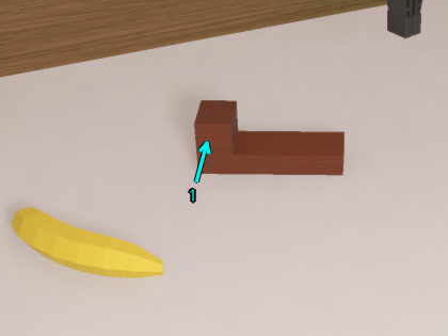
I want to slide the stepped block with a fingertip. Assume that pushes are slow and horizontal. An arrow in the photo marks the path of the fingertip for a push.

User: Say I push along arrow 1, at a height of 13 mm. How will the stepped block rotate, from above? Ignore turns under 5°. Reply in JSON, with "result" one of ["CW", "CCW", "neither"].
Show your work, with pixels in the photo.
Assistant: The push goes from (196, 181) to (206, 143).
In the photo, it goes mostly up.
The center of mass is at (256, 145).
The push's line passes left of the center of mass.
Pushing up, left of the center of mass, turns it clockwise.
Answer: {"result": "CW"}
